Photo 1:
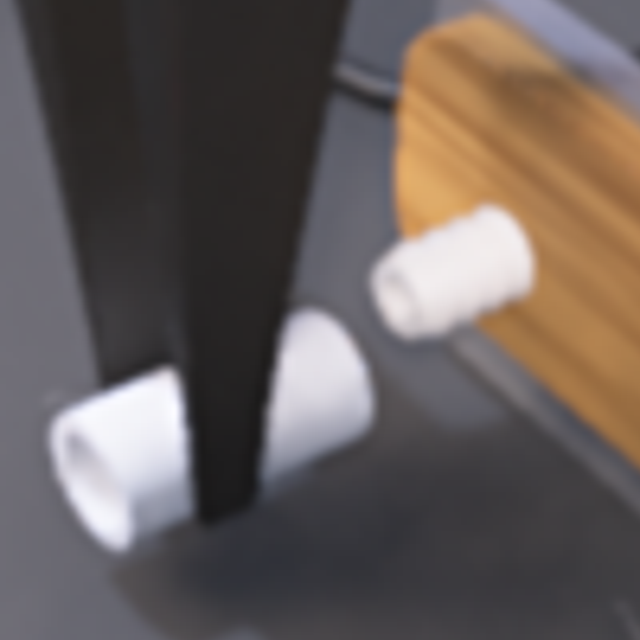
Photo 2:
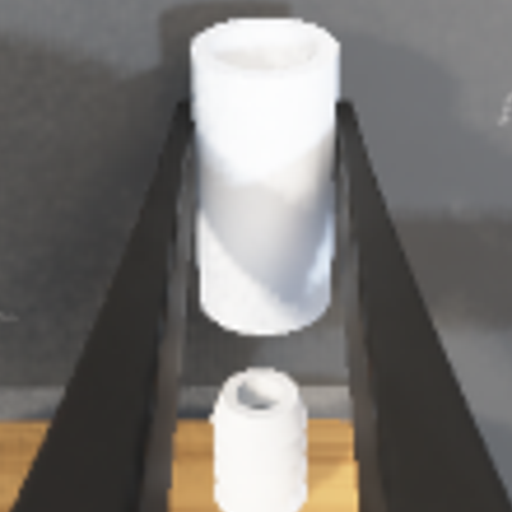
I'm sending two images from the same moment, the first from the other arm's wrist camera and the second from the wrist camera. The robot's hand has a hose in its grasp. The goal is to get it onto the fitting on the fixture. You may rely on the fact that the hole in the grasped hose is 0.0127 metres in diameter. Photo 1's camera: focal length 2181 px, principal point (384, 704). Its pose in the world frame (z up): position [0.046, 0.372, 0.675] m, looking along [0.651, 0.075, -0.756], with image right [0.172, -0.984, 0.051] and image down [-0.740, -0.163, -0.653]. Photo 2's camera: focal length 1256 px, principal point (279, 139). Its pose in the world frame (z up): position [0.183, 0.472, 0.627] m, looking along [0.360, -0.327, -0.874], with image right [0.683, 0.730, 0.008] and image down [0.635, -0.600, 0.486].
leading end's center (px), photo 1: (332, 374)
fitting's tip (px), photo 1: (397, 299)
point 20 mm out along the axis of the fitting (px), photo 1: (264, 357)
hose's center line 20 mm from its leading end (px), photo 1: (198, 434)
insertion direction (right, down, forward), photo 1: [0.80, -0.43, 0.42]
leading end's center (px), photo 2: (265, 295)
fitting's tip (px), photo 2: (259, 393)
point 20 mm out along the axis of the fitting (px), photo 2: (259, 263)
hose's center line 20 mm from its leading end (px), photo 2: (265, 161)
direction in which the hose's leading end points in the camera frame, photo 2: [0.00, 0.87, 0.49]
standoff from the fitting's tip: 9.2 mm
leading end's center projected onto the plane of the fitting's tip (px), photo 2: (265, 352)
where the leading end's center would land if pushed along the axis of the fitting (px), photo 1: (390, 348)

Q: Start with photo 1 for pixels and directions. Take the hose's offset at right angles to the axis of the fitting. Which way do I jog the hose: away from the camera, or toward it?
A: toward

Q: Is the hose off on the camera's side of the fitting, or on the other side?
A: the other side

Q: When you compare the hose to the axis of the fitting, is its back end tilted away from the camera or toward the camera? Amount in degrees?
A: 0 degrees

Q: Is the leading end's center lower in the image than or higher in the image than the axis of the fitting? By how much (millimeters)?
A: lower, 5.2 mm
